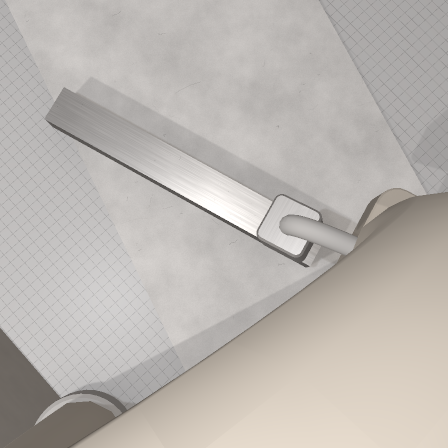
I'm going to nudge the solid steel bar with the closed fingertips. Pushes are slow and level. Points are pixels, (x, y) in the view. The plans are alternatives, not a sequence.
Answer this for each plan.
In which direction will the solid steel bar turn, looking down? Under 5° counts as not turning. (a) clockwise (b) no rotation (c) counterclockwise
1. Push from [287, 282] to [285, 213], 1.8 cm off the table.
c
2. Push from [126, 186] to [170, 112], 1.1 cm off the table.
a
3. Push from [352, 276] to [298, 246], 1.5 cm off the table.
b
